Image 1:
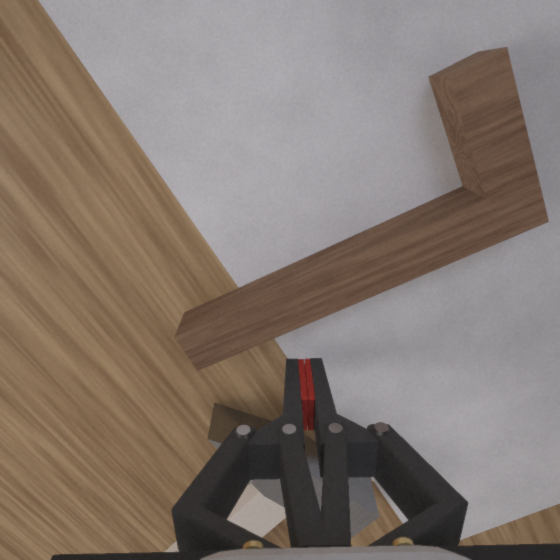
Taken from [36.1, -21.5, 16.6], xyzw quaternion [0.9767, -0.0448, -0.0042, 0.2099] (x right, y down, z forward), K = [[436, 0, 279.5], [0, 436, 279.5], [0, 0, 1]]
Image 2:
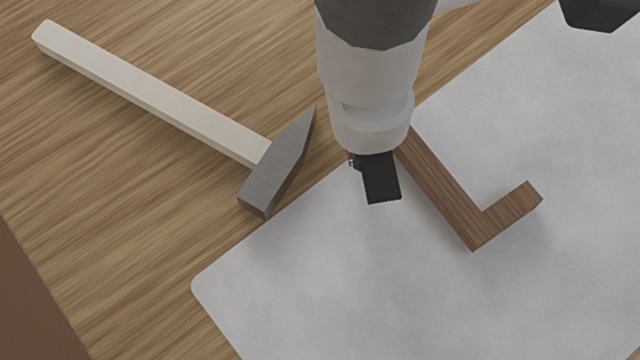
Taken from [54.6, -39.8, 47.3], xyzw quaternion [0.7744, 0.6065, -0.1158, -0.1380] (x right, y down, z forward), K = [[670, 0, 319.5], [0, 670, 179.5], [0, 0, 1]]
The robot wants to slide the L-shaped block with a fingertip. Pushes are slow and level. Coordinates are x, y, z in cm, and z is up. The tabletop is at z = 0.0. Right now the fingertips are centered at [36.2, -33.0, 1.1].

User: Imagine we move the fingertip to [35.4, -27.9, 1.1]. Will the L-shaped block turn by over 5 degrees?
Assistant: Yes.
